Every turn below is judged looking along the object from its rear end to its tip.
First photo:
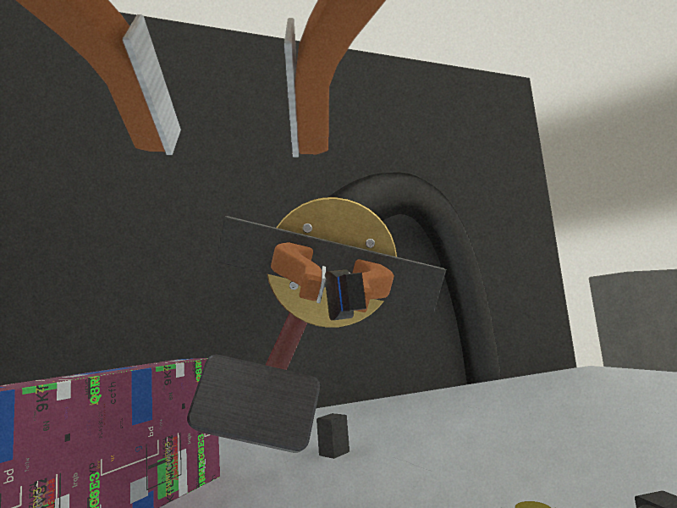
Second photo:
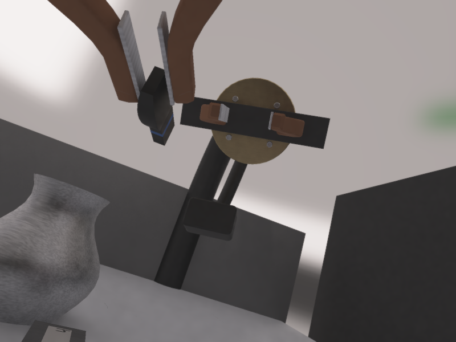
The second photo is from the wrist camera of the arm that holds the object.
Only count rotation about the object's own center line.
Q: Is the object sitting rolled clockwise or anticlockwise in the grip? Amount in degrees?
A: clockwise, 19.6°
